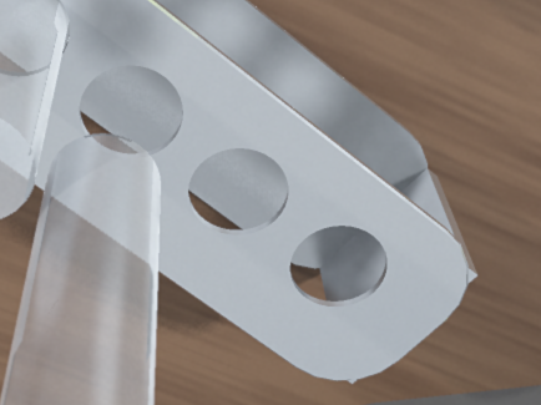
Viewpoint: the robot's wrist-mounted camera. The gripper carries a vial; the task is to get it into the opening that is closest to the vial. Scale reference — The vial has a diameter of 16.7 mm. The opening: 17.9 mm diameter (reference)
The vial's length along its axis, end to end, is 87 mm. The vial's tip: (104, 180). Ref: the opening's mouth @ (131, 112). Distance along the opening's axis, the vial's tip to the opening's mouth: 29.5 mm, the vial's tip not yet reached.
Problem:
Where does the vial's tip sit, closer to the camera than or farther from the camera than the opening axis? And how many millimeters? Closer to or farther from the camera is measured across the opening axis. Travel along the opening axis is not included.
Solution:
3.3 mm closer

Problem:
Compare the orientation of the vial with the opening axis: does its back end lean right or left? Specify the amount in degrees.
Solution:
0°

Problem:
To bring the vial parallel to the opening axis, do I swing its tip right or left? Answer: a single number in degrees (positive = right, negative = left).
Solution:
0

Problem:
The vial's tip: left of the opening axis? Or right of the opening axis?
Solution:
Left

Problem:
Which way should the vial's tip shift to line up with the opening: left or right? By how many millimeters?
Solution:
3.3 mm right

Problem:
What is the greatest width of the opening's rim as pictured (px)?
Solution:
104

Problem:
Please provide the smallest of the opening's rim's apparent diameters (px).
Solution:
92

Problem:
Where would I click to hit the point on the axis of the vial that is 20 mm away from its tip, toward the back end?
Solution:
(95, 255)

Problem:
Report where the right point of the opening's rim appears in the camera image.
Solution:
(182, 117)

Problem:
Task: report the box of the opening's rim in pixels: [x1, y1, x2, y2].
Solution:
[79, 65, 182, 158]

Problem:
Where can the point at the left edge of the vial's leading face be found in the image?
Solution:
(53, 175)

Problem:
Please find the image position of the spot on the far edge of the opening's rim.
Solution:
(126, 158)

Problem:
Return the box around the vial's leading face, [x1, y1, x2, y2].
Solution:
[53, 135, 155, 223]

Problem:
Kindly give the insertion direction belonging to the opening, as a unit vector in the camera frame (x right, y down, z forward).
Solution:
[0.01, -0.45, 0.89]

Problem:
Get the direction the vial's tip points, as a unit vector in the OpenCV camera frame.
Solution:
[0.01, -0.45, 0.89]

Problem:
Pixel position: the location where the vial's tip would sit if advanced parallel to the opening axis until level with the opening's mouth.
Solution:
(113, 94)

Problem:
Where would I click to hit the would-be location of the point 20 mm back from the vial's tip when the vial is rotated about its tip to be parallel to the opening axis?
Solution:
(96, 255)

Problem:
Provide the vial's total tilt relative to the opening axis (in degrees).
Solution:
0
